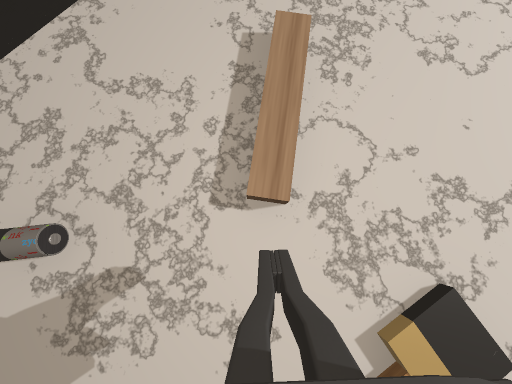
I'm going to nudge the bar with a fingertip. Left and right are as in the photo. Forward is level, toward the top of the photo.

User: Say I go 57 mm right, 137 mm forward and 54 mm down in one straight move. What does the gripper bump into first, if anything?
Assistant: Nothing
